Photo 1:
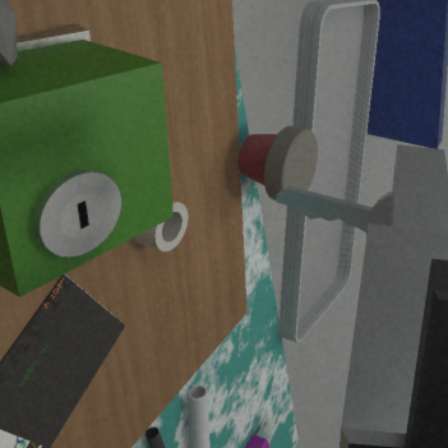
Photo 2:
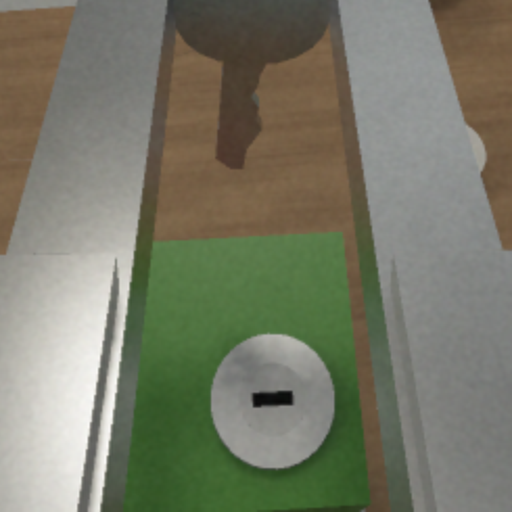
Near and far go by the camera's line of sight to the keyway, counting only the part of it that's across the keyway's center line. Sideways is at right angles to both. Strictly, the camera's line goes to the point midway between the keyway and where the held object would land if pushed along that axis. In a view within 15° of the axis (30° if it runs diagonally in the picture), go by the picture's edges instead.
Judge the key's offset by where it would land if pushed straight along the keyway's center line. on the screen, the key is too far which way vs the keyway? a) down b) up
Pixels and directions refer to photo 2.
b
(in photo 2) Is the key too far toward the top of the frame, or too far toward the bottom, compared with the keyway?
Too far toward the top
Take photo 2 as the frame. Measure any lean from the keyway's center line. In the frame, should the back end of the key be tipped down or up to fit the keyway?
down
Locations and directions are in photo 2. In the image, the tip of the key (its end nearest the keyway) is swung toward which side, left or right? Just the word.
left
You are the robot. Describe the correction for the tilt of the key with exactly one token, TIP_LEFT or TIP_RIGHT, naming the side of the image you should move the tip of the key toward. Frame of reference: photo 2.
TIP_RIGHT
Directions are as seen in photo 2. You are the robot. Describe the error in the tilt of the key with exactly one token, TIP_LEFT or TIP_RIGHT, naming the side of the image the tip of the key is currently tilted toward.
TIP_LEFT
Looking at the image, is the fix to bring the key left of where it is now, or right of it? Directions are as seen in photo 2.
The fix is to bring it right.
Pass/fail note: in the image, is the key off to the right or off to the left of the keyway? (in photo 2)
Off to the left
